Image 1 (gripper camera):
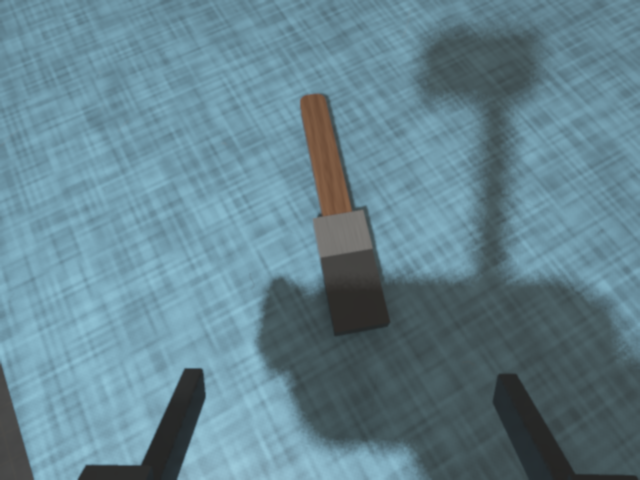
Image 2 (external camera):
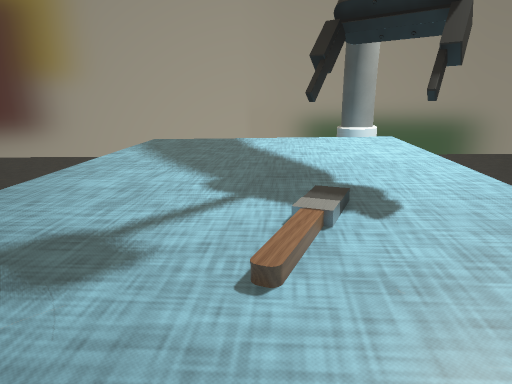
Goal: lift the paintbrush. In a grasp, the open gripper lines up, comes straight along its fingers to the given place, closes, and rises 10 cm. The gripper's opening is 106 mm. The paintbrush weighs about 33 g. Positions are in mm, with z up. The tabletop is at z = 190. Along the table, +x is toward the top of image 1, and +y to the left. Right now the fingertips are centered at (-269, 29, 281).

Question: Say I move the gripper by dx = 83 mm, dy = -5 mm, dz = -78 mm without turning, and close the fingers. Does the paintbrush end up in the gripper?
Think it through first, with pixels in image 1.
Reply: Open fingertips: (257, 249) and (435, 252)
Their height above the table: 12 mm
Way in: clear.
The fingers overlap it by 6 mm from their tips.
Width at the pads: 32 mm
Once gripped, the pads press on it about 15° from head-on.
Weight: about 33 g
Center of mass: (336, 215)
The pads can hold that.
Answer: Yes.

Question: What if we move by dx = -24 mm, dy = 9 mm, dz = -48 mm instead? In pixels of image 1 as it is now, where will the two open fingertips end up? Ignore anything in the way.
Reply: (204, 449) and (443, 454)

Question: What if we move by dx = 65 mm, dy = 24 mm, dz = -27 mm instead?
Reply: (182, 246) and (404, 249)

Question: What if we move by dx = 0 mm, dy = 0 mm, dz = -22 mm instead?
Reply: (217, 386) and (475, 391)

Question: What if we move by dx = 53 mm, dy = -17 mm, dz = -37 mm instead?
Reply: (267, 275) and (485, 279)

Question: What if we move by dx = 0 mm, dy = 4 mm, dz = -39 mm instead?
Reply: (216, 390) and (453, 394)

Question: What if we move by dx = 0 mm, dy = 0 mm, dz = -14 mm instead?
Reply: (213, 384) and (481, 389)

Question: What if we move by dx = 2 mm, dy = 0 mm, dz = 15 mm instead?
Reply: (196, 369) and (507, 375)
